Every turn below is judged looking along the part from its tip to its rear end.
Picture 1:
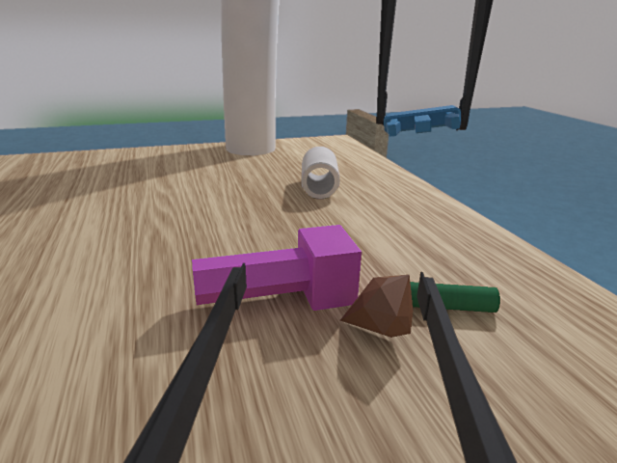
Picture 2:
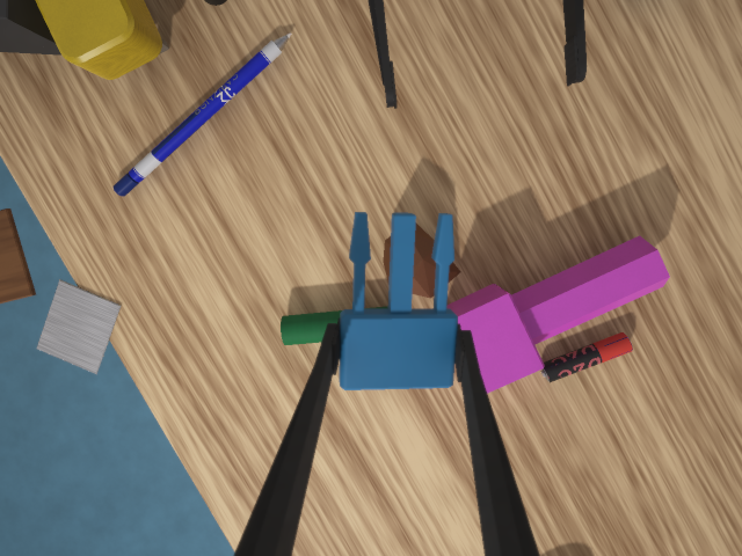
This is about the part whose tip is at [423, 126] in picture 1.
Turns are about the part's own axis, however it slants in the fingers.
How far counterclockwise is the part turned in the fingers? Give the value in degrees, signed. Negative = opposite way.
11

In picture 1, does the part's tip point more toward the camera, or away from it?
Toward

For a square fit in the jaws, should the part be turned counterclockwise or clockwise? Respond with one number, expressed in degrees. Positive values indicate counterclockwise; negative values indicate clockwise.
-11
